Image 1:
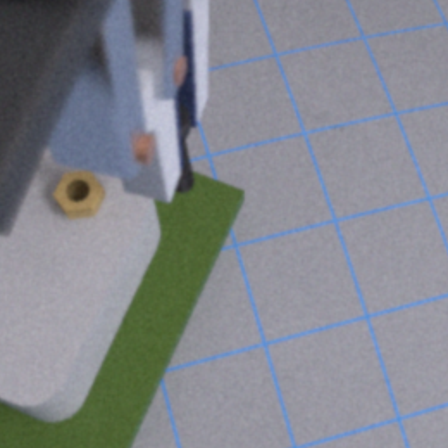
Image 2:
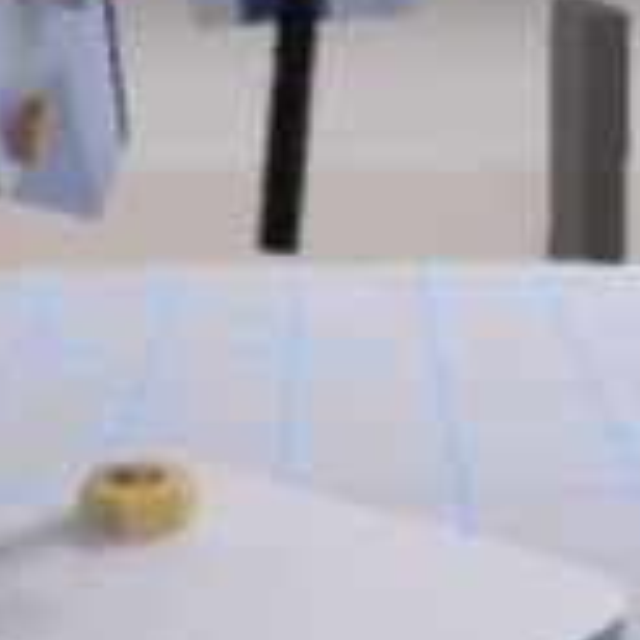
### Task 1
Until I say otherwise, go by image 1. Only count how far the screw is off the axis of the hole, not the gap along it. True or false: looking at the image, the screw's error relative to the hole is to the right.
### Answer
True
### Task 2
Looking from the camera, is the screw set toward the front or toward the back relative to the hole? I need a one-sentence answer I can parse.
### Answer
It is set toward the front.
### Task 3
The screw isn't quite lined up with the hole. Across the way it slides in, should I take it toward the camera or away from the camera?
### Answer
away
